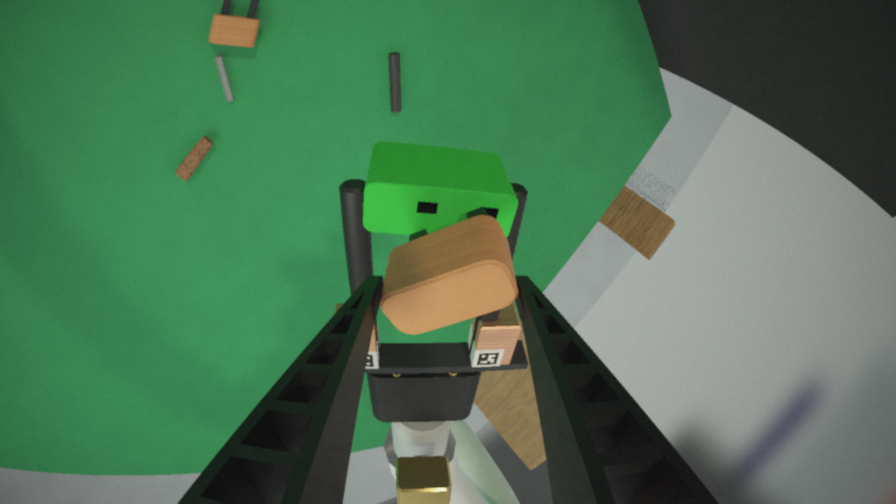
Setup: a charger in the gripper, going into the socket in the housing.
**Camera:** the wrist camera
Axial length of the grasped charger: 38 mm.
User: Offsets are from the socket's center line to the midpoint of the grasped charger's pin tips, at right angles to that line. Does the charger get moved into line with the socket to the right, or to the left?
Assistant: right
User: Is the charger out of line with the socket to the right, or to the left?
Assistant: left
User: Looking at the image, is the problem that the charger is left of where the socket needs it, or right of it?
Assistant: It's left of it.
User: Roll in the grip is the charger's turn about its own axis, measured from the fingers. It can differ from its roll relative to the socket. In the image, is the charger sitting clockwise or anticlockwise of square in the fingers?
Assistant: anticlockwise
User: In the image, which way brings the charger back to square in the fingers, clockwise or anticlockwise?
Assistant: clockwise
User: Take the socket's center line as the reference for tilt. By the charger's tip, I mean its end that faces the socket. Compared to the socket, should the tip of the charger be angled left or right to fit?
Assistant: Left.
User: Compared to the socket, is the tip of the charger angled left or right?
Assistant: Right.
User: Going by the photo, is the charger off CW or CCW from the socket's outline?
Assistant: It's off 34° CCW.
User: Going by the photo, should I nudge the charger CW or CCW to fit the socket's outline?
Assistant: Nudge it 34° CW.
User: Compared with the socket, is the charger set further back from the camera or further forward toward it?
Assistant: Further back
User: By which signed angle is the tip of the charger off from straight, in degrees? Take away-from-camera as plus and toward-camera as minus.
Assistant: +3°
